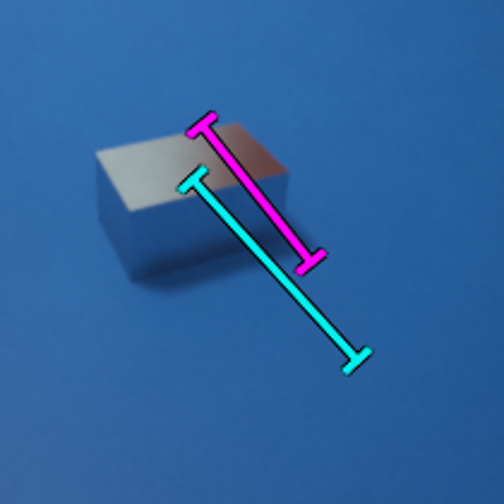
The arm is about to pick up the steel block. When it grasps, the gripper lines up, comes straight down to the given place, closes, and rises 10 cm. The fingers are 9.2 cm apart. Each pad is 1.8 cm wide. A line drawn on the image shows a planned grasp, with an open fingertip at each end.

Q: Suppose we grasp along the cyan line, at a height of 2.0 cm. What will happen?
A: A finger hits the steel block on the way in.
